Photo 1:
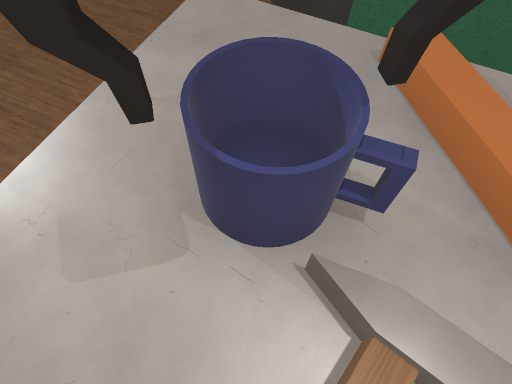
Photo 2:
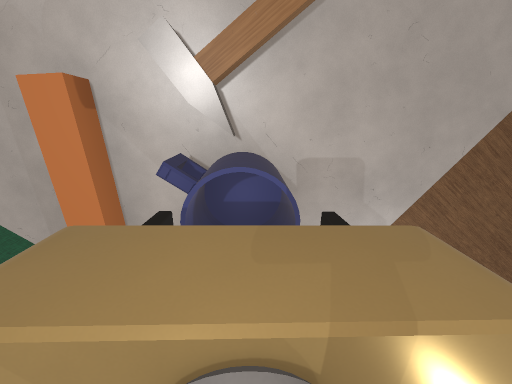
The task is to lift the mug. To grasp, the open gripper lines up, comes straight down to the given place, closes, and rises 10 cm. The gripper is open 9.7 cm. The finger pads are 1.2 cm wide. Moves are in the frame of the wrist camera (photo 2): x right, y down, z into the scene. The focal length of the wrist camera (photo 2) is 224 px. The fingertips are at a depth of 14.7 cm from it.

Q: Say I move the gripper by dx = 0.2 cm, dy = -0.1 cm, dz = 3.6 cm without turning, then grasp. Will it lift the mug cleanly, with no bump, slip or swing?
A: No.

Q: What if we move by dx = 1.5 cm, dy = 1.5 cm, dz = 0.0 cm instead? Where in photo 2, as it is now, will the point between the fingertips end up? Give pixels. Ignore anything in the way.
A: [270, 242]

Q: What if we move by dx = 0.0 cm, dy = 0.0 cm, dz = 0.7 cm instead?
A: [248, 218]

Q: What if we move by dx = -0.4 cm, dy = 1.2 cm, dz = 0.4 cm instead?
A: [242, 237]

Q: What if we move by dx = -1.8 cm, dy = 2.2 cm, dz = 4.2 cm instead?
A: [228, 238]

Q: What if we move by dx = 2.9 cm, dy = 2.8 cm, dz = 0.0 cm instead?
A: [291, 262]

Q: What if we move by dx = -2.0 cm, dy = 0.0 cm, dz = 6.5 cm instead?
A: [229, 211]

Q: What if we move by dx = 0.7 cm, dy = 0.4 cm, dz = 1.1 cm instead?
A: [258, 223]

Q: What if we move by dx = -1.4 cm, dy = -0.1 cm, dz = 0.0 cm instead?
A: [225, 218]
